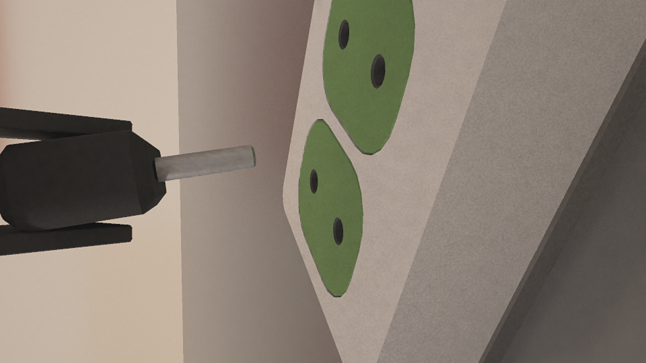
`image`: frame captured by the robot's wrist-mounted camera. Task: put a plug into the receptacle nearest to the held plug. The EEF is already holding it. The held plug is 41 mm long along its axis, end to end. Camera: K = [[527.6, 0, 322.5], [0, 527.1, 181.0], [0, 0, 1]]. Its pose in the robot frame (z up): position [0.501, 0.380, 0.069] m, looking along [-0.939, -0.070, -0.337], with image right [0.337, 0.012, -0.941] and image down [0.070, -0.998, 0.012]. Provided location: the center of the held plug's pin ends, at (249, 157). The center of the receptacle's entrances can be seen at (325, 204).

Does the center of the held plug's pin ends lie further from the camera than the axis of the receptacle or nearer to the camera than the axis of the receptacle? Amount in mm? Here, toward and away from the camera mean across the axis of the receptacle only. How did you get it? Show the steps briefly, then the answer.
Tip at (249, 157), receptacle at (325, 204)
Gap along the axis ≈ 18.5 mm
Pushed straight in, it lands at (334, 158)
Its miss has a component of 9.7 px nearer to the camera
Scale that way ≈ 1.57 px/mm
Offset = 9.7 / 1.57 = 6.2 mm
So: nearer, 6.2 mm
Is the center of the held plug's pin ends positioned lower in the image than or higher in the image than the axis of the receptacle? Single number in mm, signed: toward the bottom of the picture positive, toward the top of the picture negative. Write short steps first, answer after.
Tip at (249, 157), receptacle at (325, 204)
Gap along the axis ≈ 18.5 mm
Pushed straight in, it lands at (334, 158)
Its miss has a component of 46.6 px toward the top of the picture
Scale that way ≈ 4.51 px/mm
Offset = 46.6 / 4.51 = 10.3 mm
So: -10.3
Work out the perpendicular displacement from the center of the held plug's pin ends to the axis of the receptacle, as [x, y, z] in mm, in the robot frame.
[-5.4, -10.8, 0.0]
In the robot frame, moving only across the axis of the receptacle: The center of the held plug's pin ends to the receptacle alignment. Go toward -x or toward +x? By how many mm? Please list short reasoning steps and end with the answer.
Move toward the bottom of the picture ≈ 10.3 mm, along [0.08, -1.00, 0.00]
Move further from the camera ≈ 6.2 mm, along [-1.00, -0.08, 0.00]
x: 10.3 × 0.08 + 6.2 × -1.0 = -5.4 mm
So: -x, 5.4 mm
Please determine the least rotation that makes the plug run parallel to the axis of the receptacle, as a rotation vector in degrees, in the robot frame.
[-8, 6, 0]
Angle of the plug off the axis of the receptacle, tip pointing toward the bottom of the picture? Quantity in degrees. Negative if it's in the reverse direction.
-8
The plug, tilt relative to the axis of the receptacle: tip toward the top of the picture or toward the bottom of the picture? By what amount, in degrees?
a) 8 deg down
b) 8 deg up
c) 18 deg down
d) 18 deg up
b
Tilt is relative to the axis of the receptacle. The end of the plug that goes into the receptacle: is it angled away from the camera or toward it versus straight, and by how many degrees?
Toward the camera, 6°
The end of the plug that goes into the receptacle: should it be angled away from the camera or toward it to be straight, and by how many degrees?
Away from the camera, 6°
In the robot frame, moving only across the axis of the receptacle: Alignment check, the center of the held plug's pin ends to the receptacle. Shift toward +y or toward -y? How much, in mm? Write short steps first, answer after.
Move toward the bottom of the picture ≈ 10.3 mm, along [0.08, -1.00, 0.00]
Move further from the camera ≈ 6.2 mm, along [-1.00, -0.08, 0.00]
y: 10.3 × -1.0 + 6.2 × -0.08 = -10.8 mm
So: -y, 10.8 mm
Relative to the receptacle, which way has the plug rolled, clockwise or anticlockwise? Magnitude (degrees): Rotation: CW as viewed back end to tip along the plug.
anticlockwise, 34 deg
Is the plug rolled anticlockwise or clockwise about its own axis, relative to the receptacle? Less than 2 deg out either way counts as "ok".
anticlockwise
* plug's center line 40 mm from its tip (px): (37, 188)
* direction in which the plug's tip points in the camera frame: [0.96, -0.15, 0.23]
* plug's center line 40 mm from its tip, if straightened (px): (28, 157)
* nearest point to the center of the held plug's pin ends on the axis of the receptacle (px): (244, 207)
